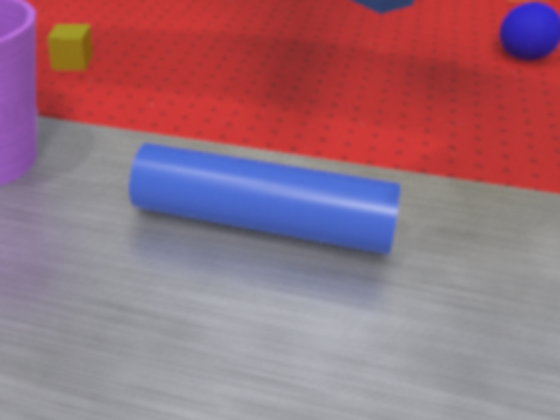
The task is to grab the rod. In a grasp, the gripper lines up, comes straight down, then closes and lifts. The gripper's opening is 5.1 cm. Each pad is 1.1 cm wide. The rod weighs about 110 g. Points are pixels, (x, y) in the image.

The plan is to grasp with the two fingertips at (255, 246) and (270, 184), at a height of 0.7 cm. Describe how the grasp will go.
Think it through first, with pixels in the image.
Way in: clear.
The fingers overlap it by 2.8 cm from their tips.
Width at the pads: 3.4 cm
Once gripped, the pads press on it head-on.
Weight: about 110 g
Center of mass: (262, 195), 0.1 cm horizontally from the middle of where it's gripped
The pads can hold that.
Answer: It's held firmly, and lifts cleanly.
